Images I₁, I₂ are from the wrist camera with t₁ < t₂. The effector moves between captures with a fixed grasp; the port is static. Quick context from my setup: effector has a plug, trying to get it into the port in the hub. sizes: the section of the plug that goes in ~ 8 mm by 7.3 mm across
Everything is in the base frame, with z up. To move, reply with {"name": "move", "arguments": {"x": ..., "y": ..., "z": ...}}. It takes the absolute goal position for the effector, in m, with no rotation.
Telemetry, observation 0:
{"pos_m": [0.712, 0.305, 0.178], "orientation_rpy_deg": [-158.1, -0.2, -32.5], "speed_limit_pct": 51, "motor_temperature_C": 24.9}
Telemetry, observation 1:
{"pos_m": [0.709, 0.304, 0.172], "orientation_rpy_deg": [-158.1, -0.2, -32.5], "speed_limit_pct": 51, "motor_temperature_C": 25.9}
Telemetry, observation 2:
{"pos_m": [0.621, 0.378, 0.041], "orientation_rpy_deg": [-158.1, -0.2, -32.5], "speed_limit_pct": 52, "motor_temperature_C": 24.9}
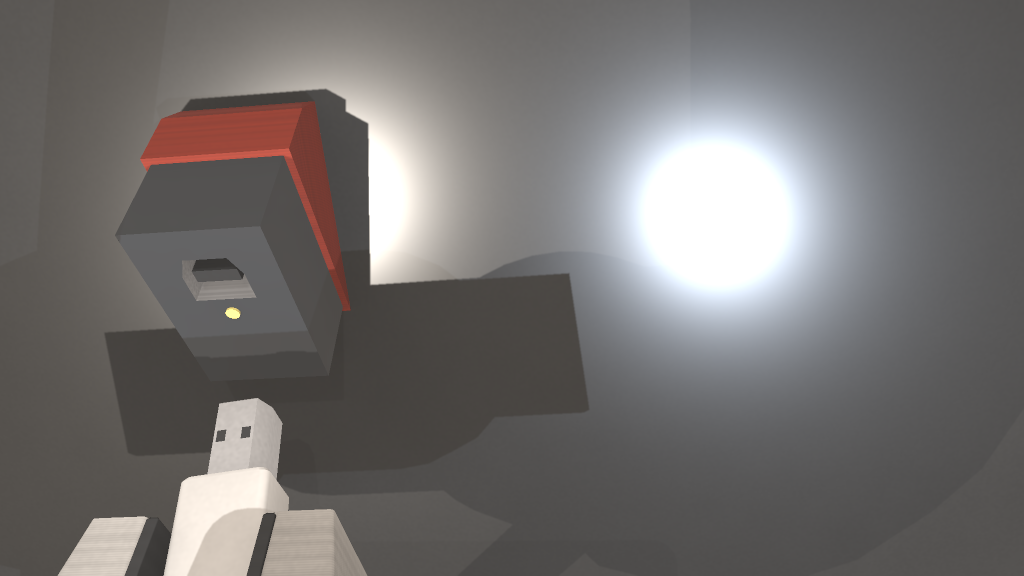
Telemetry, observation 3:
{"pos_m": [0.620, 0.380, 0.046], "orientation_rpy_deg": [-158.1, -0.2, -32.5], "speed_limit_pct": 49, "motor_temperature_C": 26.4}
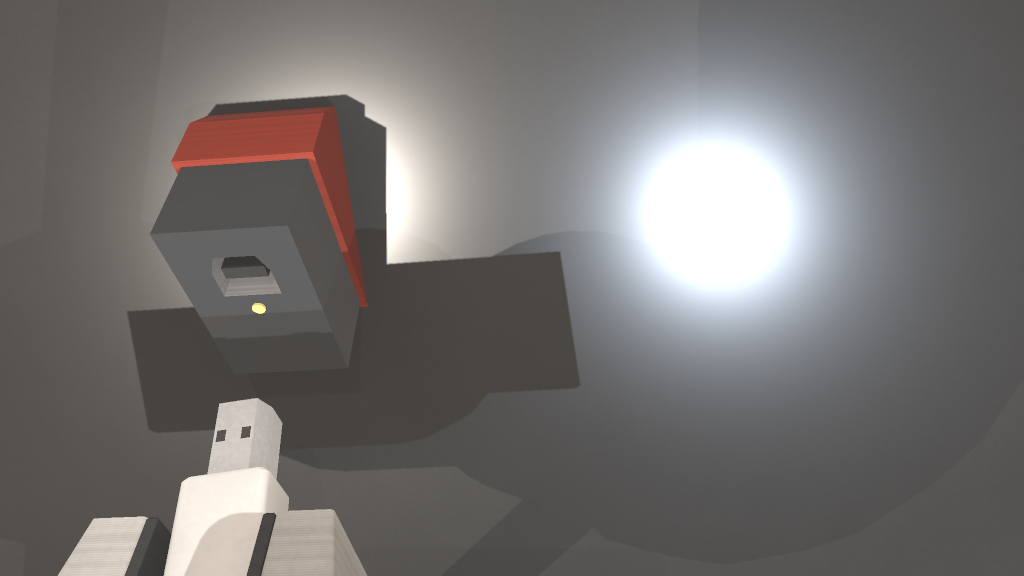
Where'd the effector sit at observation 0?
[0.712, 0.305, 0.178]
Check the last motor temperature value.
26.4 C
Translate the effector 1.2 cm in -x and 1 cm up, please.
{"name": "move", "arguments": {"x": 0.608, "y": 0.380, "z": 0.056}}
